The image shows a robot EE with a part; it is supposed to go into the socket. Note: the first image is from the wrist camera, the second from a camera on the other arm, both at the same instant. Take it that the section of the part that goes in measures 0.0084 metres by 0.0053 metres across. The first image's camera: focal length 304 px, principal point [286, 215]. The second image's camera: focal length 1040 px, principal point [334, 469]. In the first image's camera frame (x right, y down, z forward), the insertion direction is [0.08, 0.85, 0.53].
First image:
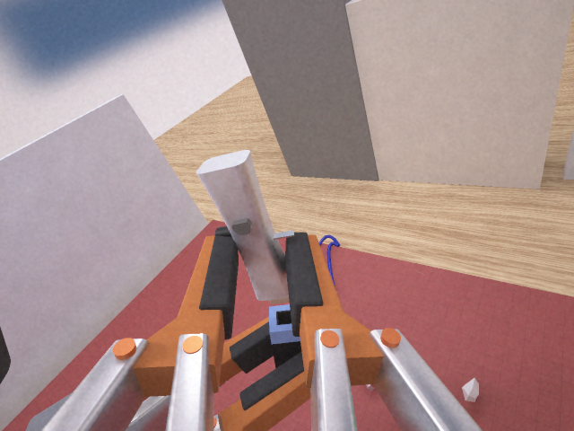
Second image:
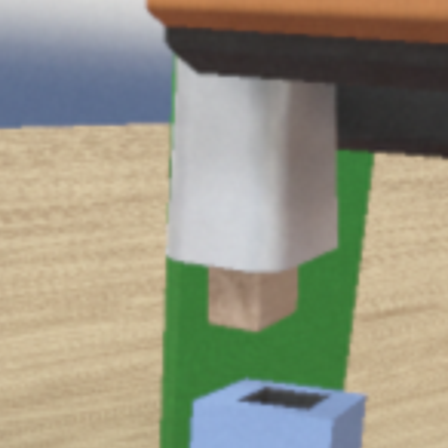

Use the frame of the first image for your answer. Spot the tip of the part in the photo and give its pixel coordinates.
[281, 298]
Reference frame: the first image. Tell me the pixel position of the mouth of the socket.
[288, 316]
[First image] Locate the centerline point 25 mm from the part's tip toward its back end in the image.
[262, 254]
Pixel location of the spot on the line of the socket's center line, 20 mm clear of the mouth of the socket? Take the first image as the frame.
[284, 282]
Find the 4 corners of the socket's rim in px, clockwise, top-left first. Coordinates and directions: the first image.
[277, 312], [299, 309], [300, 321], [277, 324]
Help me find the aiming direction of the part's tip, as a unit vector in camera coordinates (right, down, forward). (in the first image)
[0.27, 0.81, 0.52]
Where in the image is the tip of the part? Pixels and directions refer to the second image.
[253, 317]
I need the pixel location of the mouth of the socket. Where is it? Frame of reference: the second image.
[285, 397]
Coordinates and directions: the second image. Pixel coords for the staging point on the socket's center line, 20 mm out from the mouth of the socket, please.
[302, 192]
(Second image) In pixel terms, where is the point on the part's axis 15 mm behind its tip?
[256, 157]
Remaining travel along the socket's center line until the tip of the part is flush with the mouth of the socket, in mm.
7.8 mm
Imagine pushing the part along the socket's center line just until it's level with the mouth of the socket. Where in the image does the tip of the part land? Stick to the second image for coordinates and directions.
[247, 397]
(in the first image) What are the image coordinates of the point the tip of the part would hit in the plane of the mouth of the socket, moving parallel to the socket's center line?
[282, 311]
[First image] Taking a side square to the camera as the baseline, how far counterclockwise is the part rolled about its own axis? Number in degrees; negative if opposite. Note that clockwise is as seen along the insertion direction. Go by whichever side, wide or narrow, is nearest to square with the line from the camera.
-24
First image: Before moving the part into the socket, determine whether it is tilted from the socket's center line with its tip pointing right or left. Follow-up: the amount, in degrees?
right, 11°
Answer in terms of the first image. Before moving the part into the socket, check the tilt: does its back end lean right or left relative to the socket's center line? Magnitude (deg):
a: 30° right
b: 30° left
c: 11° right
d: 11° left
d
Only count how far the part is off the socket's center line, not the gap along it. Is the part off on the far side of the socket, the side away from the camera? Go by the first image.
Yes
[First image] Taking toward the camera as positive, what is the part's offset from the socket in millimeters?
-3.4 mm
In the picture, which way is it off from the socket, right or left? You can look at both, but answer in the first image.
left
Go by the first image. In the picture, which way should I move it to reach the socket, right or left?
right
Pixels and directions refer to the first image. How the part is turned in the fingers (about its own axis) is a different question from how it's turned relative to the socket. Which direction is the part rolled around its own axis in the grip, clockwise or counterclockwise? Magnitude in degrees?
clockwise, 10°
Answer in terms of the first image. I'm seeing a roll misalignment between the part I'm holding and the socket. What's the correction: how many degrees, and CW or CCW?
10° CCW
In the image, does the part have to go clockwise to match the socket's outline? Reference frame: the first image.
No.
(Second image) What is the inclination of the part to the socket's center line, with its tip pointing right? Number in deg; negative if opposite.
3
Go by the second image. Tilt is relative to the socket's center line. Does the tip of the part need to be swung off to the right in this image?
No.
